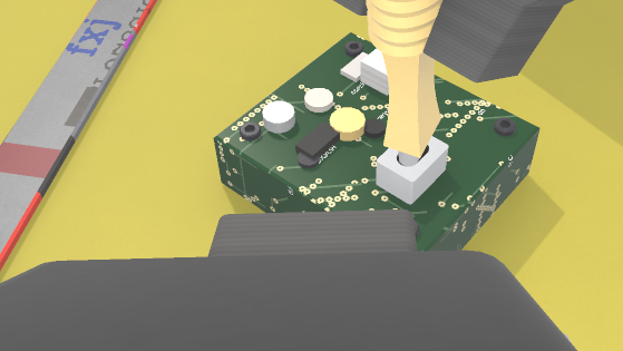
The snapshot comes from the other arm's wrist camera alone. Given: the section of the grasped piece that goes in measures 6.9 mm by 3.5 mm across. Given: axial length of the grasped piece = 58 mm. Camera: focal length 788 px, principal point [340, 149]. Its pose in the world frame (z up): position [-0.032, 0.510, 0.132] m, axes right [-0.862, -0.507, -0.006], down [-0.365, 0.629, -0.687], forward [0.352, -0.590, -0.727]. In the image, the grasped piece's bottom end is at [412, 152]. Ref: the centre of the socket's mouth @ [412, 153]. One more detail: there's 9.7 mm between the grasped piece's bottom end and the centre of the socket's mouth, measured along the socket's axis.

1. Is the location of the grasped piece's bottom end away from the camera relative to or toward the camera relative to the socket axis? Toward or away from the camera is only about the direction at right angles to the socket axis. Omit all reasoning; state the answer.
Toward
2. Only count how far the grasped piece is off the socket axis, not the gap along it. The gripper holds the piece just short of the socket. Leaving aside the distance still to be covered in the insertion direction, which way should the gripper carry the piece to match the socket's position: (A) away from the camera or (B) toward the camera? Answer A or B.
A
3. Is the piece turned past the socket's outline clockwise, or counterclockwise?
counterclockwise
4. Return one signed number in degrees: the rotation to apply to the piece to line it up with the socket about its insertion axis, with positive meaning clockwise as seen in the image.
13
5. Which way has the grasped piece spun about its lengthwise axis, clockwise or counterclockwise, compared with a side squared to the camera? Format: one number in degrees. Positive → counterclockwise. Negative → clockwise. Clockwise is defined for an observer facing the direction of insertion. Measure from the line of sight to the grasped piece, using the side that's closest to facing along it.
-24
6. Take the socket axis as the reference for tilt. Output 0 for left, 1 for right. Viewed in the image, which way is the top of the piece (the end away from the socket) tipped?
0
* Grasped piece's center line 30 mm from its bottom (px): [410, 26]
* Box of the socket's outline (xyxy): [397, 140, 428, 165]
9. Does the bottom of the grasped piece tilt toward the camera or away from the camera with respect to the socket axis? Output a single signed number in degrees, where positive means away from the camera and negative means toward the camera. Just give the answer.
6
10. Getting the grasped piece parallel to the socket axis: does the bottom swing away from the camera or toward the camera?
Toward
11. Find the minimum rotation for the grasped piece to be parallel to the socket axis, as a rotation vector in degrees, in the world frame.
[7, -1, 0]
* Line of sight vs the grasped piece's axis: 38°
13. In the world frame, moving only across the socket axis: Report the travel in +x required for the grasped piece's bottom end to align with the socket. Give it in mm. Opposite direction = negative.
3.4
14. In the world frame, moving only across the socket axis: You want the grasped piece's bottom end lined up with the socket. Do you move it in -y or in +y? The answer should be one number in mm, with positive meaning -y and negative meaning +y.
8.2
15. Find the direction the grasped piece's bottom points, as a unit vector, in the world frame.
[-0.02, -0.12, -0.99]
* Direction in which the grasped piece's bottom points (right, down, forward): [0.08, 0.61, 0.79]
